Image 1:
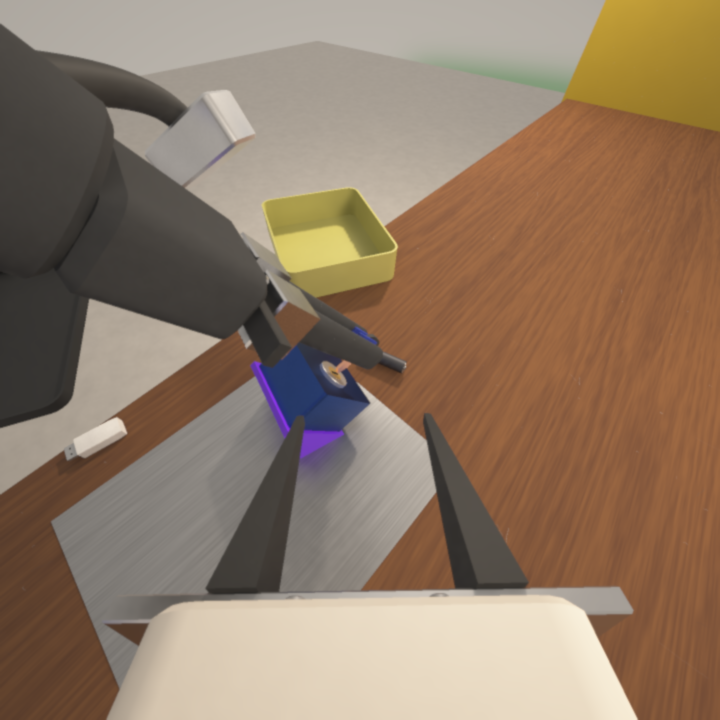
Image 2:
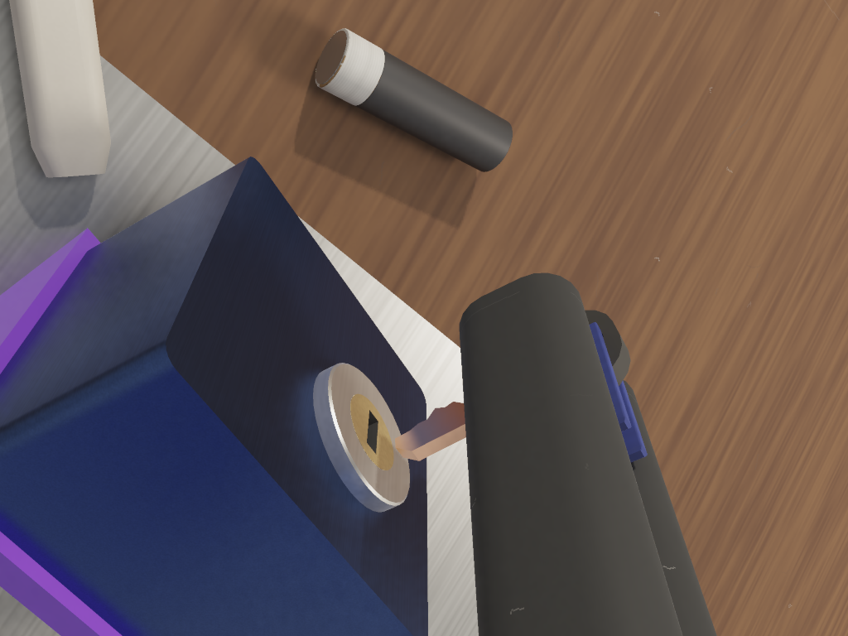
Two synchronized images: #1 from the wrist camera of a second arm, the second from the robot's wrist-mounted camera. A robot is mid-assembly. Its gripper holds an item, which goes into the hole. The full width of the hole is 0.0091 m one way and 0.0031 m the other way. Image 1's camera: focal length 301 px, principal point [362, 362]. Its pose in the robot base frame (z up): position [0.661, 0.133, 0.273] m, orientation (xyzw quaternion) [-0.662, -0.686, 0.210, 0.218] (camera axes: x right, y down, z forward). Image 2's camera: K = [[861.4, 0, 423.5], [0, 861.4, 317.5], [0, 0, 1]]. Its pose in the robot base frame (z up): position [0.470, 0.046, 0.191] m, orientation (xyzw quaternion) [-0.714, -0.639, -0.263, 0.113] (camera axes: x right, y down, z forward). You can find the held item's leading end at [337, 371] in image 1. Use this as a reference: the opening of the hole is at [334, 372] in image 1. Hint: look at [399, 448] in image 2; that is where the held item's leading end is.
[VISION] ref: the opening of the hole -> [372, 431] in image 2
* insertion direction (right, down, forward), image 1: [-0.70, 0.67, 0.24]
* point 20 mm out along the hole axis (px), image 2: [472, 386]
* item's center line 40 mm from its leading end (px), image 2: [606, 342]
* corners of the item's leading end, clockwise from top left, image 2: [394, 438], [402, 448], [403, 457], [395, 447]
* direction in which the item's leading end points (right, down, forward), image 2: [-0.86, 0.47, 0.19]
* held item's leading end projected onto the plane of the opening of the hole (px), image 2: [380, 456]
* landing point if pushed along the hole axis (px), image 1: [334, 374]
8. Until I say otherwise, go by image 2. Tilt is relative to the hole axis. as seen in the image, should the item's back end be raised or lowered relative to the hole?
it should be lowered.
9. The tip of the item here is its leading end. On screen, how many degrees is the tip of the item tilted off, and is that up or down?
3°, down
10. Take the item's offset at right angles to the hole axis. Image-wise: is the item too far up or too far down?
Too far down
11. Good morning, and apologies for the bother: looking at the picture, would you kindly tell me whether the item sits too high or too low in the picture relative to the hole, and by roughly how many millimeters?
Too low, by 4.5 mm
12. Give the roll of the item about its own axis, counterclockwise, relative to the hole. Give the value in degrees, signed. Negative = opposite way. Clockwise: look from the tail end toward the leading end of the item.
0
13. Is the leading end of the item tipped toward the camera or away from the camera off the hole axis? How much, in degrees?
toward, 4°
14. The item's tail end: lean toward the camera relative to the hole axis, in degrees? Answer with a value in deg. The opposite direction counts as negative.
-4
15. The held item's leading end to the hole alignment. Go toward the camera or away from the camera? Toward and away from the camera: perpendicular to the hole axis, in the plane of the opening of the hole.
away
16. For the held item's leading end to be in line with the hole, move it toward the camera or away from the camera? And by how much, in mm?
away, 1.0 mm
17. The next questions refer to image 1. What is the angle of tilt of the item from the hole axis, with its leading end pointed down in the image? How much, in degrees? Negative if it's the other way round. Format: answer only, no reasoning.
-3
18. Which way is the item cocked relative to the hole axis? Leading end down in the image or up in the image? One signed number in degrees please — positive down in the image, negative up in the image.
-3
